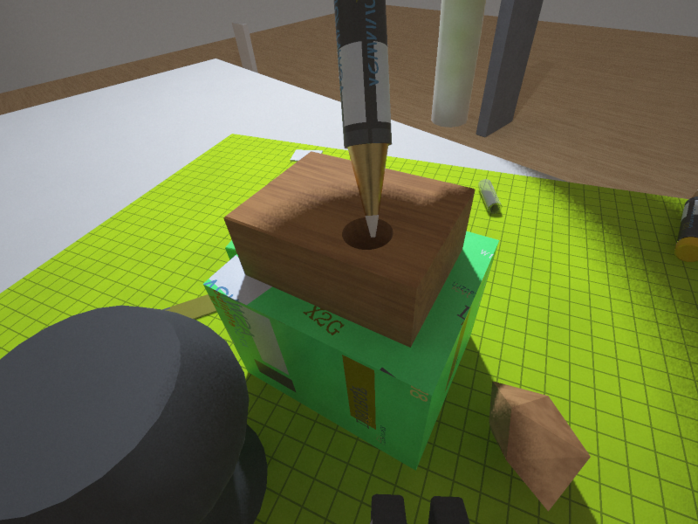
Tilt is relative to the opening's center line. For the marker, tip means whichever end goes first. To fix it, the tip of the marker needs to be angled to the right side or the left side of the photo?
It needs to be angled to the left side.

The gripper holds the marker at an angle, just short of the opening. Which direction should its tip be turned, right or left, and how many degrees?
Left, 2 degrees

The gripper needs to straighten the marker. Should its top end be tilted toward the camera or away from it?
toward

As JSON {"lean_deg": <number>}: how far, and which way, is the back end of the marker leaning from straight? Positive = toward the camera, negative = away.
{"lean_deg": -32}

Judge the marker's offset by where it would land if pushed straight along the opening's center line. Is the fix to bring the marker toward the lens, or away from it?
Away from the lens, 3.0 mm.

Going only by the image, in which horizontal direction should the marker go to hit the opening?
Leftward

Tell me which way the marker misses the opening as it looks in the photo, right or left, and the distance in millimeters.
Right, 2.0 millimeters

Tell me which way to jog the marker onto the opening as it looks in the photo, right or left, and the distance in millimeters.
Left, 2.0 millimeters
